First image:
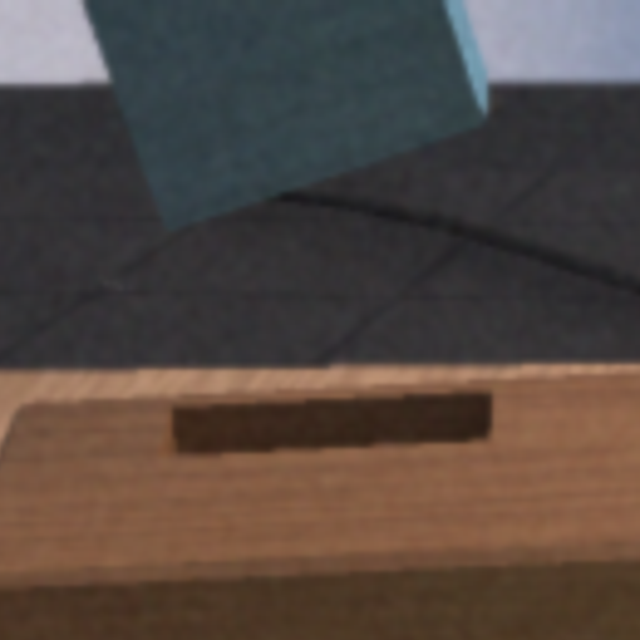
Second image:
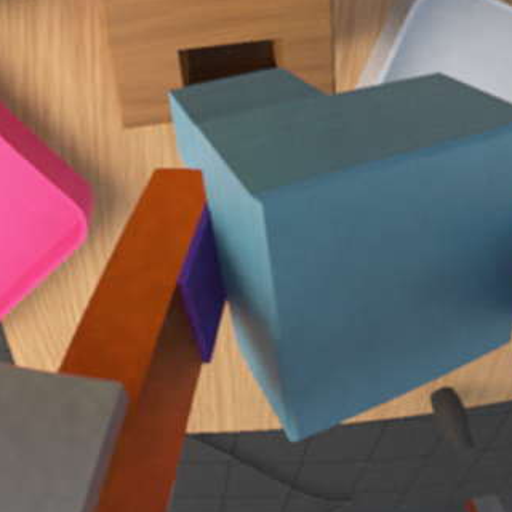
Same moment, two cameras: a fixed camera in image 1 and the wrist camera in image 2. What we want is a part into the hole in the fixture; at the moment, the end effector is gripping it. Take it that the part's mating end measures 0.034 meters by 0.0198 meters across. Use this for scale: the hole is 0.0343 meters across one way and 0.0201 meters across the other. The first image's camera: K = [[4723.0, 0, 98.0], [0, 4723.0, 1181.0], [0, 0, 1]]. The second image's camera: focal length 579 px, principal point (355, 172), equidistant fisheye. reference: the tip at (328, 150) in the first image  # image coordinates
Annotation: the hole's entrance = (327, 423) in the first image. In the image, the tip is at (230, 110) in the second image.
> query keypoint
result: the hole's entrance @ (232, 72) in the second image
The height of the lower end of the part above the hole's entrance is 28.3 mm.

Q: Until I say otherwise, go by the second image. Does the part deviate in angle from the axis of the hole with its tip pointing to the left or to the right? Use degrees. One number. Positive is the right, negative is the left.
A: -16
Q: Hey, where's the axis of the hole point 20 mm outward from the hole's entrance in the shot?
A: (234, 95)
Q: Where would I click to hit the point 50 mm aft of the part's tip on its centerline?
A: (299, 178)
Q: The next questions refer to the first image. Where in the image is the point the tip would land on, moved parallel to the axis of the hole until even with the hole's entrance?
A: (343, 419)
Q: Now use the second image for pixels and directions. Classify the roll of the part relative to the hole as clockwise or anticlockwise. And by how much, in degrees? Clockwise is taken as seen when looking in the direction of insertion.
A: 0°
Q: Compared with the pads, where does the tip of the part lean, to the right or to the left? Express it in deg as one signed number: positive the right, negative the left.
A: -30
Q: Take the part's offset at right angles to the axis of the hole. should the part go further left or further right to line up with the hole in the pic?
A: further right
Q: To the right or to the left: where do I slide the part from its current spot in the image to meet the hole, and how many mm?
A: To the right, 1.6 mm
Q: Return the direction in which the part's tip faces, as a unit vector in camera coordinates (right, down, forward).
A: [-0.48, -0.38, 0.79]
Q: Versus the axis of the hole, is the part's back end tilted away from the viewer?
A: no
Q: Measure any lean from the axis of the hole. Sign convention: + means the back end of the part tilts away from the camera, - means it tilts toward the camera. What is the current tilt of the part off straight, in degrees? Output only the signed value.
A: -5
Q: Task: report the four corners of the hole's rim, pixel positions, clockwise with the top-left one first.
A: (177, 49), (281, 37), (285, 93), (185, 106)
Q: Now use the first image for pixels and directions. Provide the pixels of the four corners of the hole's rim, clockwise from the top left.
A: (171, 406), (492, 390), (490, 440), (157, 457)
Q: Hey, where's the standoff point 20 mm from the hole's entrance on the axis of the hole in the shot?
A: (316, 233)
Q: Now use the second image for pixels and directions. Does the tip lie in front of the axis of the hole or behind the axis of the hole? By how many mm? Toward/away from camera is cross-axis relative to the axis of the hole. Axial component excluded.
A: behind, 1.4 mm
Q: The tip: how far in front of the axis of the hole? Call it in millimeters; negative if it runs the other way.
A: -1.4
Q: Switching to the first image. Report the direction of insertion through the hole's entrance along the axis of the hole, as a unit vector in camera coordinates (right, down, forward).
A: [0.07, 0.91, 0.40]
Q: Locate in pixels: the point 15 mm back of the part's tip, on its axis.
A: (279, 12)
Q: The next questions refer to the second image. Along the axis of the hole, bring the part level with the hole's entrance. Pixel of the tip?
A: (228, 76)
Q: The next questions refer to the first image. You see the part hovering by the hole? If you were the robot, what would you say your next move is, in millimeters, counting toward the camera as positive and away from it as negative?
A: +1.2 mm
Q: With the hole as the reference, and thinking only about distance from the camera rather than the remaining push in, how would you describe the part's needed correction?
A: Closer to the camera
